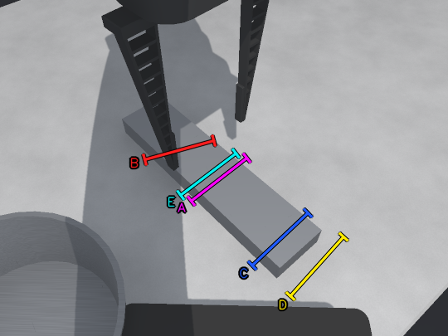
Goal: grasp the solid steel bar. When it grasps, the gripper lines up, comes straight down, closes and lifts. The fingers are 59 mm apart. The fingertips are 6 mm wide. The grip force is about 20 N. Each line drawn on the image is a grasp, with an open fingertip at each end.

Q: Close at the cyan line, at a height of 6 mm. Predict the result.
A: It's held firmly, and lifts cleanly.
